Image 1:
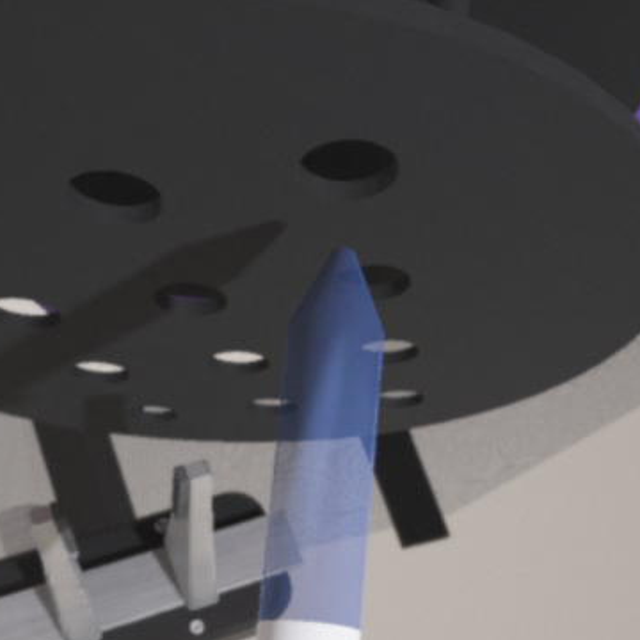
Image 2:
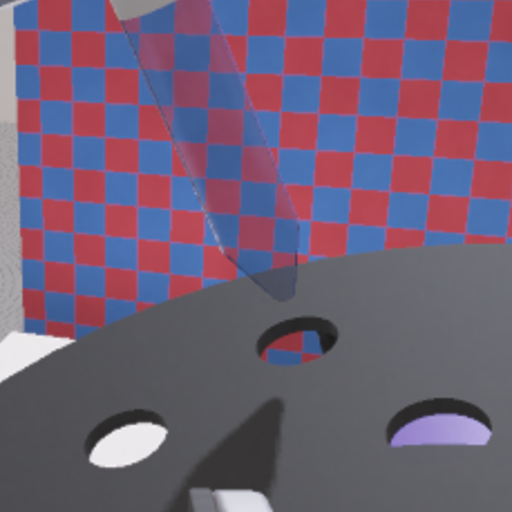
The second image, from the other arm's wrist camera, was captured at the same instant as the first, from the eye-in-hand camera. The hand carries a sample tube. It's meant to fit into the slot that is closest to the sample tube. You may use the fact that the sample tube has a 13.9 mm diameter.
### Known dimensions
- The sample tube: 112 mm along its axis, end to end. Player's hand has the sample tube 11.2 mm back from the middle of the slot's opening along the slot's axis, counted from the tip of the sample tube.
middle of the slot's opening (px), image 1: [347, 172]
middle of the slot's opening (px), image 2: [296, 340]
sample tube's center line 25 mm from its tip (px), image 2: [233, 172]
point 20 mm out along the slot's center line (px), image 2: [270, 246]

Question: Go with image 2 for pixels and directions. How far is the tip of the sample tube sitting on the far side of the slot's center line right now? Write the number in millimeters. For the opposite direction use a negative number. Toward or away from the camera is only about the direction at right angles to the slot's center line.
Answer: -3
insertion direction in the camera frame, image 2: [0.32, 0.84, 0.43]
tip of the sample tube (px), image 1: [343, 254]
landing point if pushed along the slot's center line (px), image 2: [299, 348]
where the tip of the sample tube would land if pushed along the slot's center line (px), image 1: [342, 183]
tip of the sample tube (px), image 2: [285, 296]
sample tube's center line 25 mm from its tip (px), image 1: [328, 413]

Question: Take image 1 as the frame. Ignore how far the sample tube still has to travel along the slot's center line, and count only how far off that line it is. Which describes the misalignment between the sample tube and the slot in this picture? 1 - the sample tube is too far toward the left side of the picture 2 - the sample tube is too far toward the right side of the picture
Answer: 1

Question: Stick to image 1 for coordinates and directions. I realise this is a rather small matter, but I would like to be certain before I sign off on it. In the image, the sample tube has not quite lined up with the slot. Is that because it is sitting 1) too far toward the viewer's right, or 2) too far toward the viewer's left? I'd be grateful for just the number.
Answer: 2

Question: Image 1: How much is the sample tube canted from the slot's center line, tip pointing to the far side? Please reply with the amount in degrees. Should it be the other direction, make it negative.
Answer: 4.8

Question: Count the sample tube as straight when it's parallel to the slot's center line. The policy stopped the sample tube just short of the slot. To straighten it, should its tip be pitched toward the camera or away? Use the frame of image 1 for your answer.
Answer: Its tip should be pitched toward the camera.
